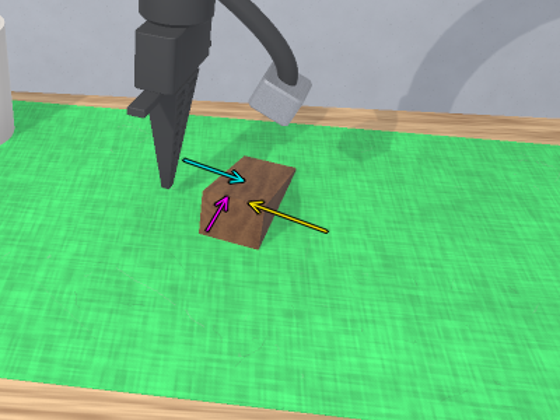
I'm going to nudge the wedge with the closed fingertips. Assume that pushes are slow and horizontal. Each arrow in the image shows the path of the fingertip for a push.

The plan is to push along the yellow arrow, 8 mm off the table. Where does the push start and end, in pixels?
From (326, 231) to (250, 203)

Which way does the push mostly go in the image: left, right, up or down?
left

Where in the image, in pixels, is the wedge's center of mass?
(246, 197)

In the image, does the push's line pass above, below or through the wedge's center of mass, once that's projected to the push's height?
Through it

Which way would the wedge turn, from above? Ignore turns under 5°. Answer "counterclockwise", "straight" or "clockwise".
straight
